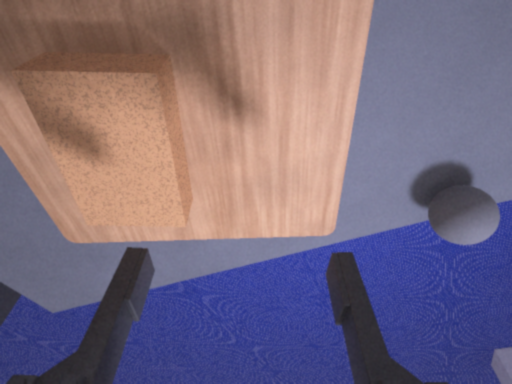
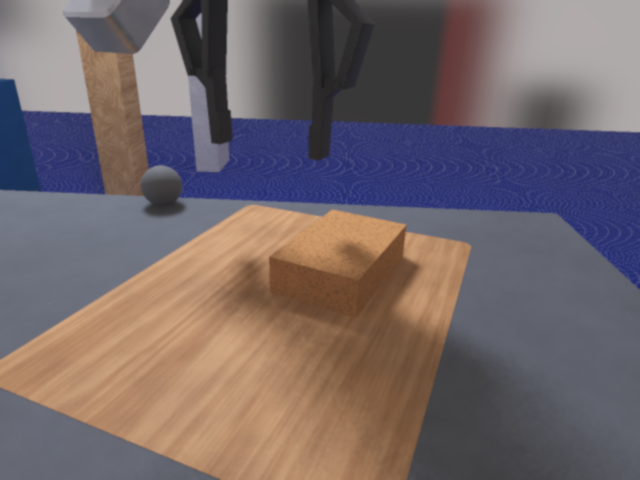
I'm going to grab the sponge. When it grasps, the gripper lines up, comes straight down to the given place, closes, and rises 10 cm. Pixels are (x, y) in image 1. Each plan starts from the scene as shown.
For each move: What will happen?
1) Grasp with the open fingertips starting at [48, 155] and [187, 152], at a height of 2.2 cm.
It's held firmly, and lifts cleanly.
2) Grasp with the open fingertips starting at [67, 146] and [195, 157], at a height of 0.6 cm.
It's held firmly, and lifts cleanly.
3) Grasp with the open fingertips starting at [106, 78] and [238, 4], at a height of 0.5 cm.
A finger hits the sponge on the way in.
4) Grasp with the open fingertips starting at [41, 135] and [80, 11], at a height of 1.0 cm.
It slips out as the fingers close.
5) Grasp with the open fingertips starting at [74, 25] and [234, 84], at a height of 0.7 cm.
It slips out as the fingers close.
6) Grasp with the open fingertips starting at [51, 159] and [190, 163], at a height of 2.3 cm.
It's held firmly, and lifts cleanly.
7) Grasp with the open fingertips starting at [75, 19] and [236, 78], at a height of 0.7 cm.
It slips out as the fingers close.
